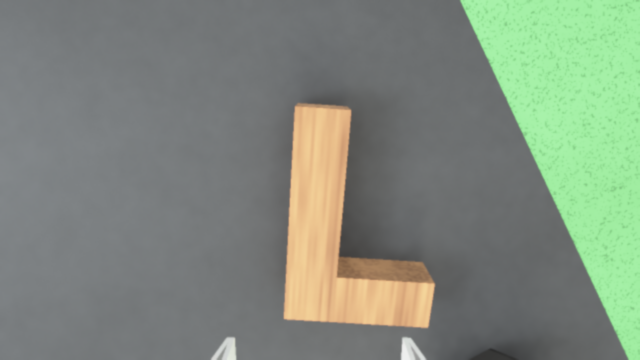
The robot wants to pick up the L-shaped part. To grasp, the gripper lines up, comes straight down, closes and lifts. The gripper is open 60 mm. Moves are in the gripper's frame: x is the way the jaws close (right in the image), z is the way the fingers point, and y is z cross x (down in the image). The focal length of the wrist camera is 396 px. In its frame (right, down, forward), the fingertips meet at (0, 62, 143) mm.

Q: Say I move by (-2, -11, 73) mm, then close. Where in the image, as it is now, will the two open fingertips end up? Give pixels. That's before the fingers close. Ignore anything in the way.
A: (259, 242) and (371, 242)

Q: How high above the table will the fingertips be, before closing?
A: 20 mm

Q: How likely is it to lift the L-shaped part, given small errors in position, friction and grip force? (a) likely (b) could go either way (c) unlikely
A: a

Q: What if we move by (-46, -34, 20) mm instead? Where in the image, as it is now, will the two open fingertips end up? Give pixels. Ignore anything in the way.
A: (122, 241) and (276, 241)
